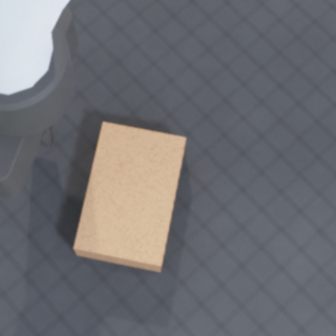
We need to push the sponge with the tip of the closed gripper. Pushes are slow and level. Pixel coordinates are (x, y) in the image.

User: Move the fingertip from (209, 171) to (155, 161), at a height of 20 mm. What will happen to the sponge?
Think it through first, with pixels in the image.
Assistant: In the image, it goes mostly left.
The center of mass is at (131, 196).
The push's line passes above the center of mass.
Pushing left, above the center of mass, turns it counterclockwise.
Answer: It slides, and turns counterclockwise by about 20° (seen from above).
